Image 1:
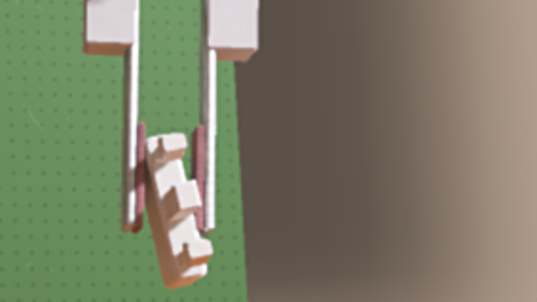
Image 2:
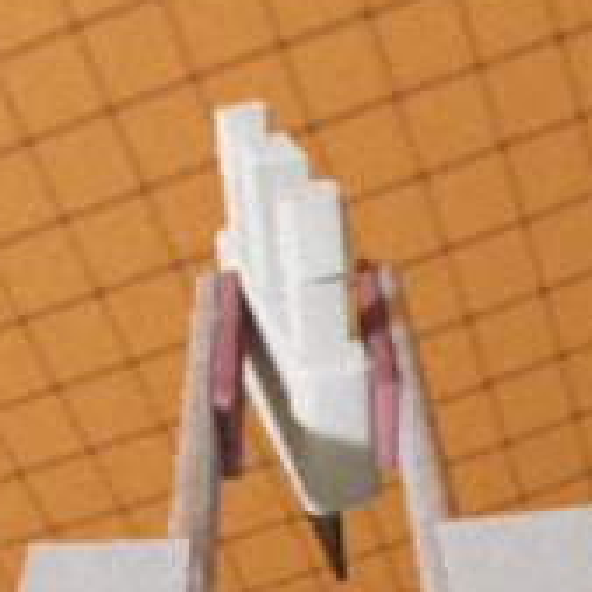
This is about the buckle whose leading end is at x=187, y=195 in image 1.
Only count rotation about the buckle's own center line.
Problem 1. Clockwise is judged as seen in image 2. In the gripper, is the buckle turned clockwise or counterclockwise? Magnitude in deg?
14.2° counterclockwise
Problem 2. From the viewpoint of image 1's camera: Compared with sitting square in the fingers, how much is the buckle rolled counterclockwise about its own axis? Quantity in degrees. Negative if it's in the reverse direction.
14.2
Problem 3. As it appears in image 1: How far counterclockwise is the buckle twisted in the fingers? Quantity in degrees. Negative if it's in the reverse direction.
14.2
